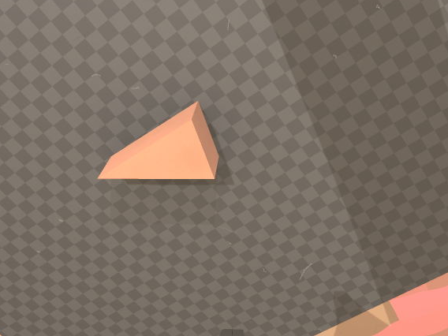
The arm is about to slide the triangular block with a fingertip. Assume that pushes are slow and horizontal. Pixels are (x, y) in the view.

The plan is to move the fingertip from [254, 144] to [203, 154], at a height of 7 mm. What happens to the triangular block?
It slides, and turns clockwise by about 20° (seen from above).
